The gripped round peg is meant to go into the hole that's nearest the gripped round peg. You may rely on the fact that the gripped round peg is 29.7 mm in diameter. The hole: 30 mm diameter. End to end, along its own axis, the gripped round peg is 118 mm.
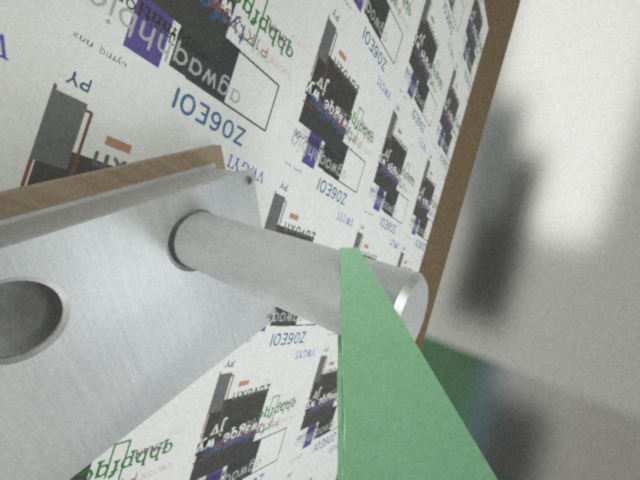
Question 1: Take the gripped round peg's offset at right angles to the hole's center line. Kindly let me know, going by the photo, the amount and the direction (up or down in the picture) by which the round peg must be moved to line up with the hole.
Down, 1 mm
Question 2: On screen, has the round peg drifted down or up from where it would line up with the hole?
Up
